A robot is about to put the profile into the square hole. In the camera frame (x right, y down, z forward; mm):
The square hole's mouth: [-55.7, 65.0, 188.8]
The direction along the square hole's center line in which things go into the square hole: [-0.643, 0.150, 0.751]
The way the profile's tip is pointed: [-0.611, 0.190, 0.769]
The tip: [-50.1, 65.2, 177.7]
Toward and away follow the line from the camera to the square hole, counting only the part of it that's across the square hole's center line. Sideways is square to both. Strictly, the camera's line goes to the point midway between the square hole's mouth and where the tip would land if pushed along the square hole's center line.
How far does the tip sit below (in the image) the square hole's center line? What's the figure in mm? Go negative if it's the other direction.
+3.1

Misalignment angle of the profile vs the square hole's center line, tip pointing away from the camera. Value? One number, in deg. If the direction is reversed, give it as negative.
+3

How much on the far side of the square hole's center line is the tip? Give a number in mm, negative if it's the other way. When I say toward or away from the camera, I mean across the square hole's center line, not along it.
-1.8

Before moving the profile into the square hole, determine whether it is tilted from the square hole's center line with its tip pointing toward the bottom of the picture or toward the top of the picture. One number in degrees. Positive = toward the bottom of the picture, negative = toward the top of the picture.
+1
